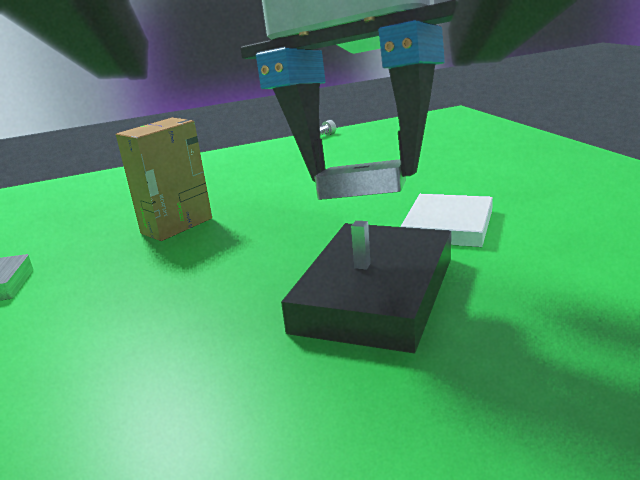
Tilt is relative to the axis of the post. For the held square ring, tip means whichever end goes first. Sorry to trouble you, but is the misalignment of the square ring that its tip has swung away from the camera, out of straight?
No
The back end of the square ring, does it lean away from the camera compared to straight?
Yes
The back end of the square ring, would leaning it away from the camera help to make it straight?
No
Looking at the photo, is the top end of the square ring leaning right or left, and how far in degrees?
Left, 3°
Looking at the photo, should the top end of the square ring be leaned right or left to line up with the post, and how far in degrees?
Right, 3°
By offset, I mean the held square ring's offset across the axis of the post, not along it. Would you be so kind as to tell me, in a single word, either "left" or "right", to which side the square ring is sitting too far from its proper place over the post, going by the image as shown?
right
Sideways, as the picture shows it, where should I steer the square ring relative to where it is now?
Further left
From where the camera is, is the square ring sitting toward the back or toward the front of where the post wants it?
back
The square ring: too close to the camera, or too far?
Too far
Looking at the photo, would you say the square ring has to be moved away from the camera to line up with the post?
No
